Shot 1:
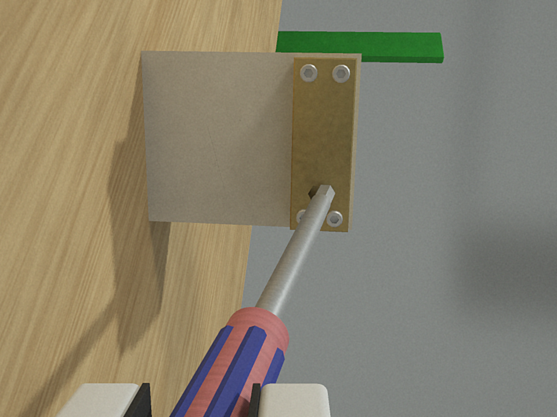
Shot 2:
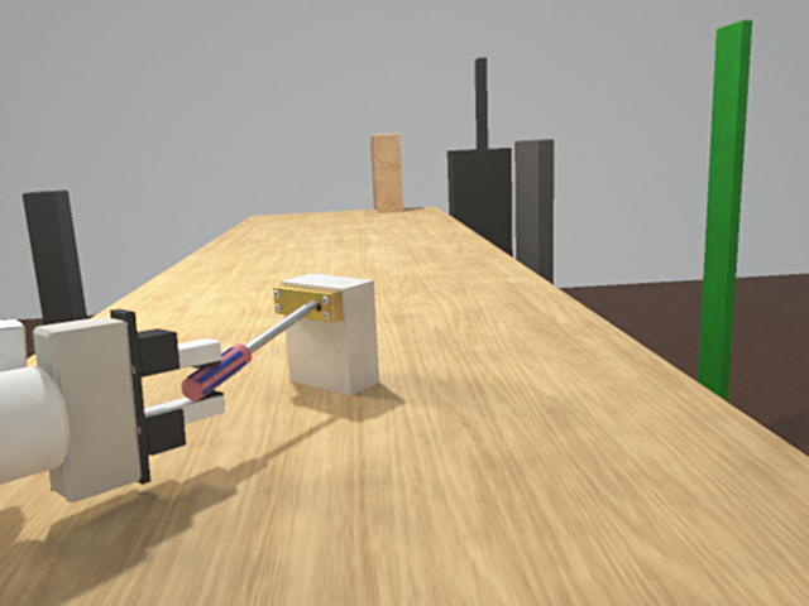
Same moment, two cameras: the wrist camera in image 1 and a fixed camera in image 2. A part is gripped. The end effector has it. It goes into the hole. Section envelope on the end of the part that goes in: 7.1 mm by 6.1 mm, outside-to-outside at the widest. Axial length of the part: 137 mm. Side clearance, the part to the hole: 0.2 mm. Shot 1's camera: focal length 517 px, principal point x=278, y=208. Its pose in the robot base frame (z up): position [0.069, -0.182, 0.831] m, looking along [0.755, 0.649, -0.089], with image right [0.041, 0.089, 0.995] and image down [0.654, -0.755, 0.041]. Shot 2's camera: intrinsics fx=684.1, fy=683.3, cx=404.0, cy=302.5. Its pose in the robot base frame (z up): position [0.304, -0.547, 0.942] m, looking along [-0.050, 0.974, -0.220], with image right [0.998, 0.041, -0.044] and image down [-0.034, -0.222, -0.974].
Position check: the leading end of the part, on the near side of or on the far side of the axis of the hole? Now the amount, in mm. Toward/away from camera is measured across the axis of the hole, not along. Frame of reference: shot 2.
Far side, 1 mm
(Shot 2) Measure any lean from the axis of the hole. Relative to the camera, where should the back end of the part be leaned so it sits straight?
Away from the camera
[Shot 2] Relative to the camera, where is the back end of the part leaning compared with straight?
Toward the camera
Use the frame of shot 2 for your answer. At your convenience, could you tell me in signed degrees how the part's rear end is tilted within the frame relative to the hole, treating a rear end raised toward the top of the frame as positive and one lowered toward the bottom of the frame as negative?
-12.4°
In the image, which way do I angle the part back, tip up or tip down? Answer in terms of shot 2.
Tip down
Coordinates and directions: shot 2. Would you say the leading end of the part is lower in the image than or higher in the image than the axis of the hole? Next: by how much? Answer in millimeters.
Higher, 3 mm
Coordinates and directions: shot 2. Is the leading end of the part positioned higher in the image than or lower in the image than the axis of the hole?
Higher
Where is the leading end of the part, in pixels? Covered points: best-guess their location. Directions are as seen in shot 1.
x=325, y=192
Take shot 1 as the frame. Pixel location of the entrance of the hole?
x=317, y=194
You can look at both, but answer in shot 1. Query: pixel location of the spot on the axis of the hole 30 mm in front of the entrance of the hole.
x=315, y=214
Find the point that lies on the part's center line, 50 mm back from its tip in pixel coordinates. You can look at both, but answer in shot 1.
x=293, y=258
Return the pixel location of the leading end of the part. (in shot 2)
x=313, y=304
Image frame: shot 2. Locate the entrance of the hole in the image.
x=318, y=307
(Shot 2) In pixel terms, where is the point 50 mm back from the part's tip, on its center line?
x=274, y=331
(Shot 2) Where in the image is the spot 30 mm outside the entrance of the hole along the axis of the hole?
x=289, y=316
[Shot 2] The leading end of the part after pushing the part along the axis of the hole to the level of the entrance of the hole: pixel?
x=316, y=303
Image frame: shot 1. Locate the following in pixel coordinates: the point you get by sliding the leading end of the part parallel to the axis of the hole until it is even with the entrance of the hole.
x=325, y=190
